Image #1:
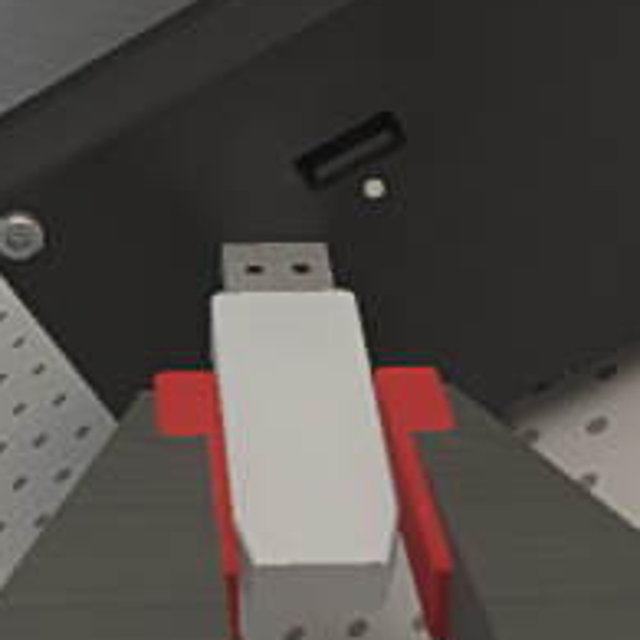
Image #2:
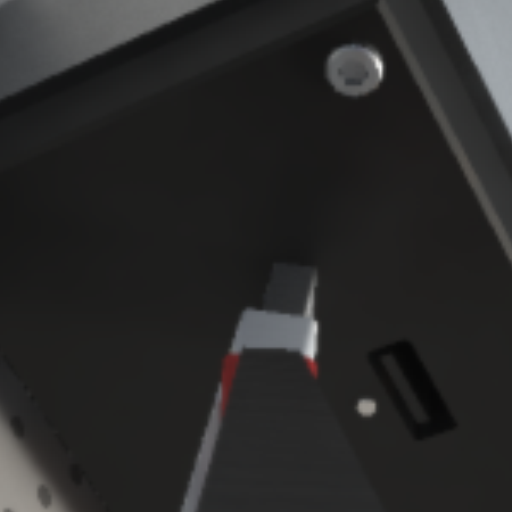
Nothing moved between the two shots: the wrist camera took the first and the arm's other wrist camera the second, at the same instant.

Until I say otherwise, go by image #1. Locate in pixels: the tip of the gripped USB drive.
(273, 258)

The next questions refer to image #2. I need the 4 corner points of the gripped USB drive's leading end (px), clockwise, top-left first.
(274, 260), (316, 266), (308, 360), (267, 354)

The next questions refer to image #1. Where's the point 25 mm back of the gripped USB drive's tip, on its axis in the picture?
(292, 390)

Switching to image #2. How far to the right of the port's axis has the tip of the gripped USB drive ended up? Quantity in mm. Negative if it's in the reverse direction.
-13.9

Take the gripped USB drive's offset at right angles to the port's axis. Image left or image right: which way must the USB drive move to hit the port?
Image right

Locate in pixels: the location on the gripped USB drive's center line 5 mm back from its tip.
(285, 336)

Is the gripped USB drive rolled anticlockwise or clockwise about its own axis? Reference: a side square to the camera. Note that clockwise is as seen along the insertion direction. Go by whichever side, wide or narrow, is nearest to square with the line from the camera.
Anticlockwise

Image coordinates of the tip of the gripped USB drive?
(291, 311)

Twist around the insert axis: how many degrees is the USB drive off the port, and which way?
31°, clockwise

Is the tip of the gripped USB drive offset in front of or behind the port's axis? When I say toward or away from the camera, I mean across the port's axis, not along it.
In front

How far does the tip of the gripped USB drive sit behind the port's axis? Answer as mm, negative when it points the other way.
-8.1

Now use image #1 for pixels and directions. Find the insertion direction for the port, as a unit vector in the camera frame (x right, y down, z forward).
[-0.02, -0.46, 0.89]

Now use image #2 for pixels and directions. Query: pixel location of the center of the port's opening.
(411, 390)

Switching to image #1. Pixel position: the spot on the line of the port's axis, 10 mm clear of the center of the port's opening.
(362, 196)

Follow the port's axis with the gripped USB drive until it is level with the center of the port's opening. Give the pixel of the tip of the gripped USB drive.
(273, 257)

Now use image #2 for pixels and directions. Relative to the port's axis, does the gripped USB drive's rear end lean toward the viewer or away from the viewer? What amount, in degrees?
Toward, 1°

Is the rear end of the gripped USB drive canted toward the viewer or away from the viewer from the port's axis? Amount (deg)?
Toward, 1°

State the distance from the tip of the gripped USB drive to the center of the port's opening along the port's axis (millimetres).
0.3 mm

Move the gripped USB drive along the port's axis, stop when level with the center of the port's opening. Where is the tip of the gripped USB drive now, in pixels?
(292, 309)

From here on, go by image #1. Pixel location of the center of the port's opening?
(350, 152)

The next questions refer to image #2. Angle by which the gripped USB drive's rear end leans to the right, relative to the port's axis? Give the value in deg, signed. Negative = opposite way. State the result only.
-1

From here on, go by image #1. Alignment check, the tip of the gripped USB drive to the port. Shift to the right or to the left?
Right

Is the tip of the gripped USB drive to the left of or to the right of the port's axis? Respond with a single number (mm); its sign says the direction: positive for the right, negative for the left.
-11.1
